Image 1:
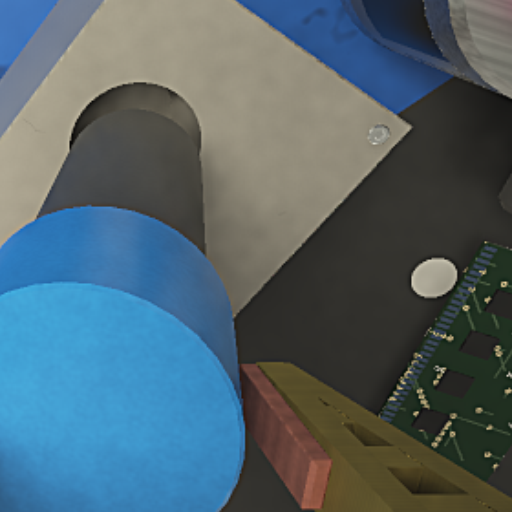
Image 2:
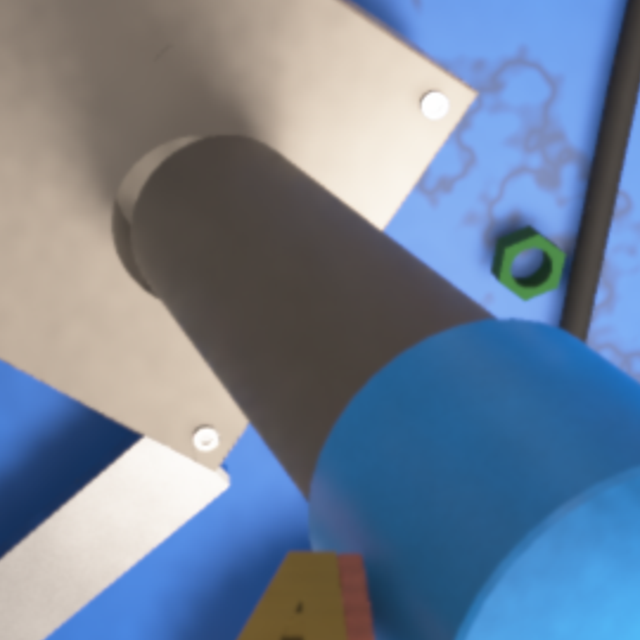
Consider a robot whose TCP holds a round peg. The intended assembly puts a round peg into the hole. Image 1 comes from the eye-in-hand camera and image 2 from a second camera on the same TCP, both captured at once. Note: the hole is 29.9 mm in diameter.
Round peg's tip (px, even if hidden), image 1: [132, 170]
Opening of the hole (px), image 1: [134, 145]
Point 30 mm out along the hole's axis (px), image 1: [163, 187]
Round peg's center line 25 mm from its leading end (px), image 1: [125, 203]
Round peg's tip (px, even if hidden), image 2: [217, 221]
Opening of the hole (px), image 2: [202, 224]
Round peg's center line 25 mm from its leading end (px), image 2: [271, 277]
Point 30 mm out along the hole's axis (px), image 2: [214, 287]
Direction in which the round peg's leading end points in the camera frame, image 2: [-0.33, -0.37, 0.87]
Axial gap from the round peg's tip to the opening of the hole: 8.9 mm
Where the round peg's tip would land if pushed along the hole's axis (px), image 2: [213, 205]
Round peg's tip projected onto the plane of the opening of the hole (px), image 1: [125, 158]

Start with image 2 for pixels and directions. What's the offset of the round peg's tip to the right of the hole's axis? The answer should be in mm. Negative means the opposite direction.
2.3

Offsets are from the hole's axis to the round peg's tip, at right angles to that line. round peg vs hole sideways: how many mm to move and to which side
2.3 mm, left

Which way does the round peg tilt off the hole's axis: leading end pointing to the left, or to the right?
Left

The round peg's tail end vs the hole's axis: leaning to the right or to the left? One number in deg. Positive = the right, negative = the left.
13.4

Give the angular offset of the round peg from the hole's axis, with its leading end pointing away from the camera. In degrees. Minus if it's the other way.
-4.5

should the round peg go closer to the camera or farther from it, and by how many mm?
farther from the camera, 2.9 mm

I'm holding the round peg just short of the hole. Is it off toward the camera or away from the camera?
It's off toward the camera.

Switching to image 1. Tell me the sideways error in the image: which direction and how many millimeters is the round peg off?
Left, 1.8 mm

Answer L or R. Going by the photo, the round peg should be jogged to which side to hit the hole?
R

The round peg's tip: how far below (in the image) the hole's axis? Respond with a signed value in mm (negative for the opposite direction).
3.2

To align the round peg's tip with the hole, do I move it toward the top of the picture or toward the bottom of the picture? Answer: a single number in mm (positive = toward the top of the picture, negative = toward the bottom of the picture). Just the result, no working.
3.2
